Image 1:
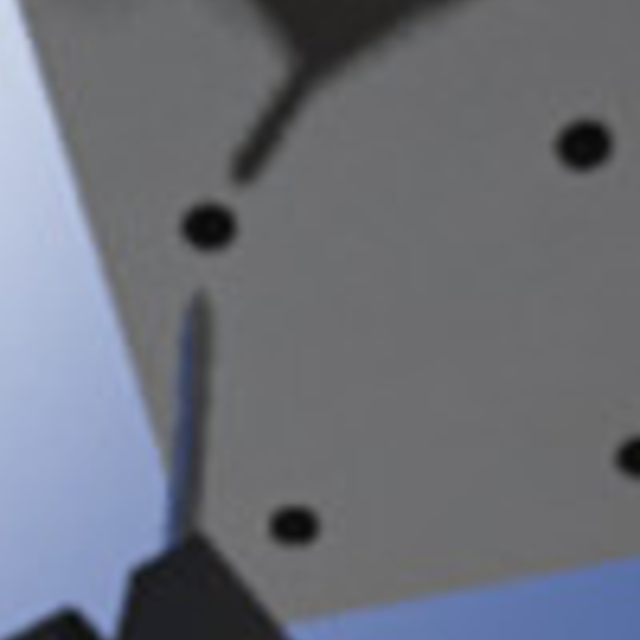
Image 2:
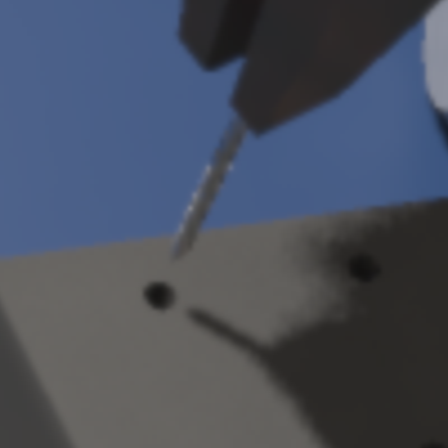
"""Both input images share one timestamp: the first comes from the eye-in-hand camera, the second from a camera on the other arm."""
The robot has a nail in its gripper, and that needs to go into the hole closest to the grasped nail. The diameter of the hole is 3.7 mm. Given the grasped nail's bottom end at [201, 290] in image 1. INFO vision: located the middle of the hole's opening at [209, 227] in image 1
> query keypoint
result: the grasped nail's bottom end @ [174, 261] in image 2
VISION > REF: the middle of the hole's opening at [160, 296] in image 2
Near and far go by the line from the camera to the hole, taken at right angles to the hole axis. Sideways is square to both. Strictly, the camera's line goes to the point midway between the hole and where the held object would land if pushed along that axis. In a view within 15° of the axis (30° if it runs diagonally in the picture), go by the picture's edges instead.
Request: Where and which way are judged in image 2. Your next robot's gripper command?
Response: It's lined up and straight, so guide it straight in.
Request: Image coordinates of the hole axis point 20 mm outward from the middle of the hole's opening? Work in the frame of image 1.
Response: [205, 400]
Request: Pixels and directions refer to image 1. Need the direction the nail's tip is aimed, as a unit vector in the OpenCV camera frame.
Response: [0.05, -0.65, 0.76]
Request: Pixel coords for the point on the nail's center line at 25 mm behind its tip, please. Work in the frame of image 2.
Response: [234, 133]
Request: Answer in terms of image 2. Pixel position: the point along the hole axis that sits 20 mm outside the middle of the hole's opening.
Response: [209, 205]
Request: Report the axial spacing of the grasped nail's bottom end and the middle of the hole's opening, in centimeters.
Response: 0.73 cm
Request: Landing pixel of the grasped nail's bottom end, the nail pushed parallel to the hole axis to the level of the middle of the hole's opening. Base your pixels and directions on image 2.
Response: [157, 292]
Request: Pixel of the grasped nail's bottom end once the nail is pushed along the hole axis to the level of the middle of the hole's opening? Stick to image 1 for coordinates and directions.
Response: [202, 231]
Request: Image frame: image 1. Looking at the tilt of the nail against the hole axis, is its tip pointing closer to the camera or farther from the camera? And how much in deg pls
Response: Closer, 1°
